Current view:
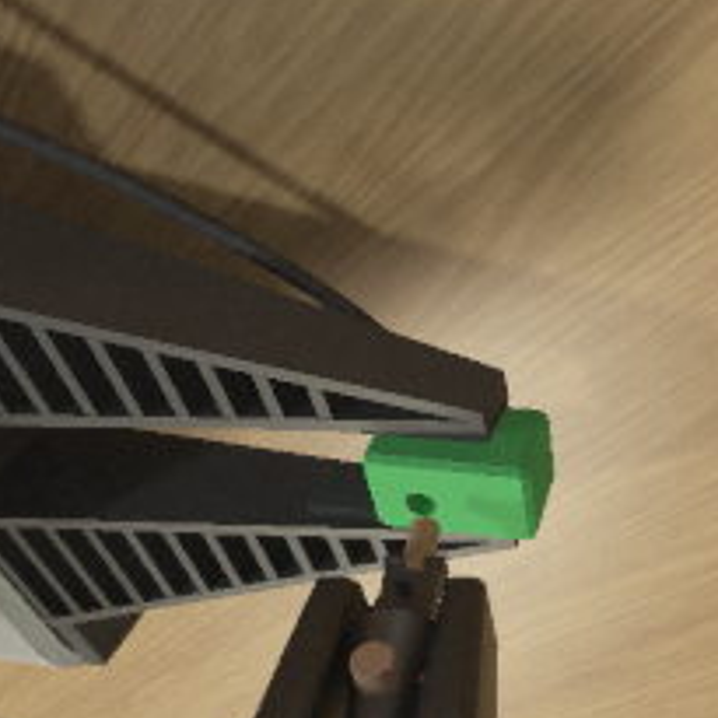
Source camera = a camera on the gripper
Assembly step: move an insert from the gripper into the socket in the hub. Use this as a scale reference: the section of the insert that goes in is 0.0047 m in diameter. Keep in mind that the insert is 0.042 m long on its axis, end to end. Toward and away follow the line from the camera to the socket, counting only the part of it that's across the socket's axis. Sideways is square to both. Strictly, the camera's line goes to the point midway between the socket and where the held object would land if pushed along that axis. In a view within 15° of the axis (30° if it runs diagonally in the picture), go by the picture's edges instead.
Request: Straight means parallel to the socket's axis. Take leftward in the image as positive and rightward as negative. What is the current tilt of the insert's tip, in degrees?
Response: 7°
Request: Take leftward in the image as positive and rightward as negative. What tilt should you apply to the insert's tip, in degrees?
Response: -7°
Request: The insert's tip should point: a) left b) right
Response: b
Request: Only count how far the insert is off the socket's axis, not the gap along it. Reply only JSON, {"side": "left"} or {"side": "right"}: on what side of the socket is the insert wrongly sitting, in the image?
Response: {"side": "right"}
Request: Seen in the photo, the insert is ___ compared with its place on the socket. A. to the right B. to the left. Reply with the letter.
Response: A
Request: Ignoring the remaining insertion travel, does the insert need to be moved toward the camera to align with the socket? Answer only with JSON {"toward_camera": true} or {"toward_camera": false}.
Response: {"toward_camera": false}
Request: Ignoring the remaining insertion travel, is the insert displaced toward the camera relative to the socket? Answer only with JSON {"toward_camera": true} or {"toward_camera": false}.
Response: {"toward_camera": true}
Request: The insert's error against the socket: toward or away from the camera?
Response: Toward
